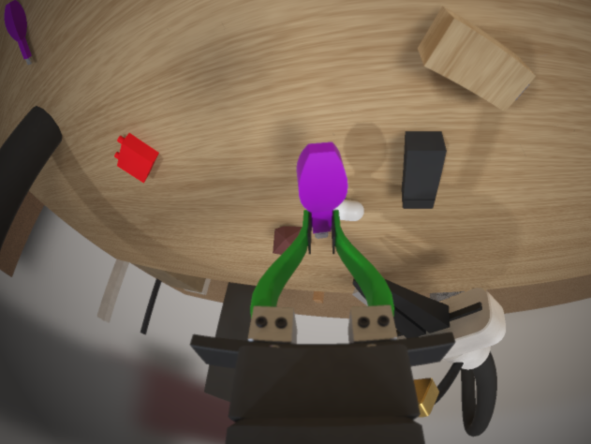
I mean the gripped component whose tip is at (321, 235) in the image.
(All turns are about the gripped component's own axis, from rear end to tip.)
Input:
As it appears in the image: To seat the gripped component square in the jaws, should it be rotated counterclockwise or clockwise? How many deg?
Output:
Clockwise, 8 degrees
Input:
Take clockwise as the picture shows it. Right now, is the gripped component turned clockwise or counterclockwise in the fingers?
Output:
Counterclockwise
